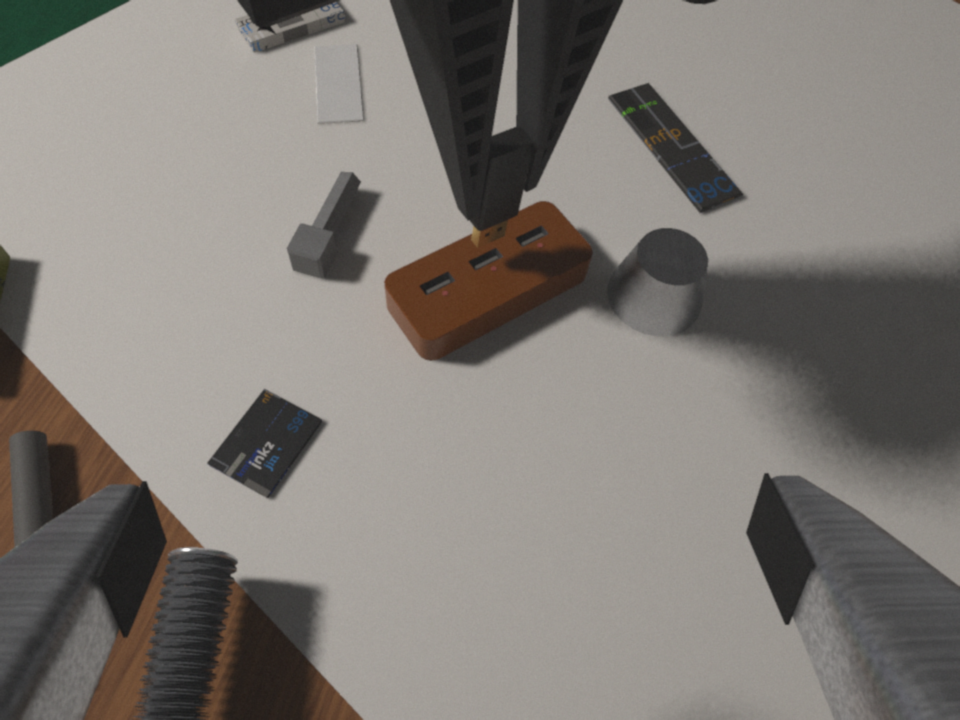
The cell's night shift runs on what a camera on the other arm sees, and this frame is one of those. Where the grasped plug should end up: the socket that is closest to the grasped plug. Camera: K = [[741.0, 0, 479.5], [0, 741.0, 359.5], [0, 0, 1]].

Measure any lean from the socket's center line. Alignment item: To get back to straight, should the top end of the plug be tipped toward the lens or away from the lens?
The top end should be tipped 2° toward the lens.

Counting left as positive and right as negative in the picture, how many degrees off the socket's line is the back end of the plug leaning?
-3°

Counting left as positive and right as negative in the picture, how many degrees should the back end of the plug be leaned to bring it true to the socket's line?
3°

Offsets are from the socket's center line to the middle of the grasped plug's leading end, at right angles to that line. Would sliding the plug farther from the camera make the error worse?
Yes
